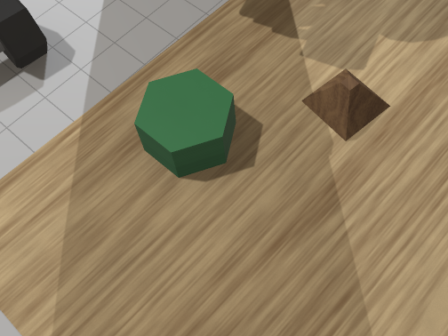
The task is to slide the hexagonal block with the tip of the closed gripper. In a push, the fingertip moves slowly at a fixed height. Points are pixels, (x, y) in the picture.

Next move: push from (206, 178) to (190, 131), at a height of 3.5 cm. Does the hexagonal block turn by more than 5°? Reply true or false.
false
